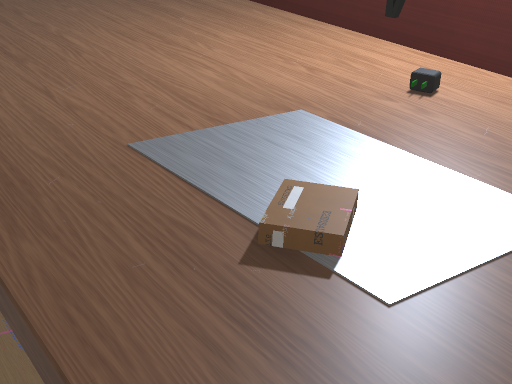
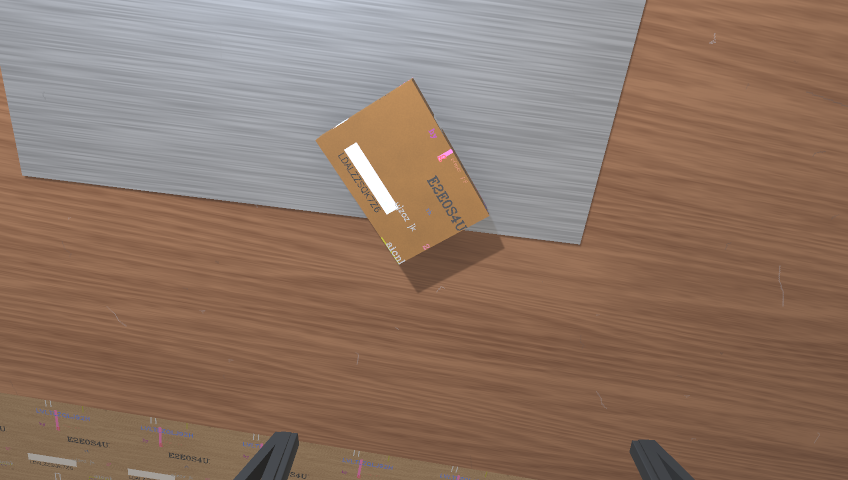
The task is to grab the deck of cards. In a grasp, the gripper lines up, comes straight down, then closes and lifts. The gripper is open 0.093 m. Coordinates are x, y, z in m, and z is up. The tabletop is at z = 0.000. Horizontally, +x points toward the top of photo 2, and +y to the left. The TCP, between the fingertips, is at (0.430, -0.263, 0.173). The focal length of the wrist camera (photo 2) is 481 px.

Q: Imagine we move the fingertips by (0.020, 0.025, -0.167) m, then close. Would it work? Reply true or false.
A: true

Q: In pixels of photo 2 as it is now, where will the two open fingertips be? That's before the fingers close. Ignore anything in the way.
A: (327, 195) and (485, 197)
